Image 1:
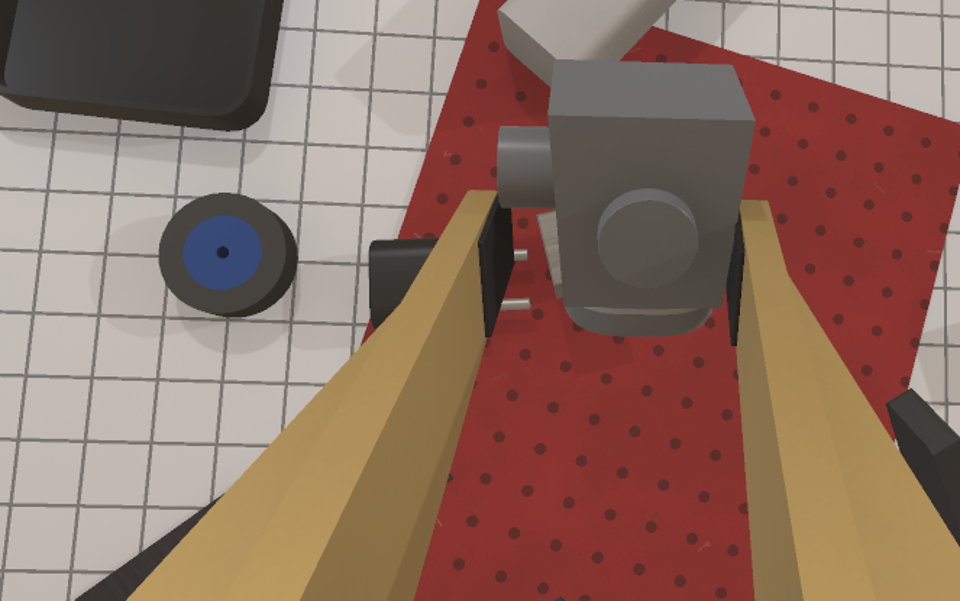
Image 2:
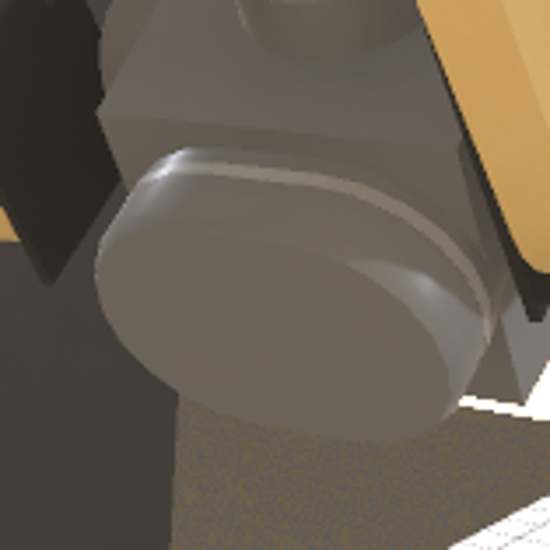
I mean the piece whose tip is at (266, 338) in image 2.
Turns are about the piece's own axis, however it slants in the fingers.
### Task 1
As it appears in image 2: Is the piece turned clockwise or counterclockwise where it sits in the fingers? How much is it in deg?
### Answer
4.5° clockwise
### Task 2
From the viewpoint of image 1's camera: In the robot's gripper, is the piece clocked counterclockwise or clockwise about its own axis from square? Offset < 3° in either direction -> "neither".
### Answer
counterclockwise
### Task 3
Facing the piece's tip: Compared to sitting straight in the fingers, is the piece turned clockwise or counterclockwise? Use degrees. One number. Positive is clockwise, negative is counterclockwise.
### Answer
+4.5
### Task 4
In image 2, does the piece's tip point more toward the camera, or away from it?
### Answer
toward
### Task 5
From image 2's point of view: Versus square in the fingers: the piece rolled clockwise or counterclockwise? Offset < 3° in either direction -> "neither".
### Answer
clockwise
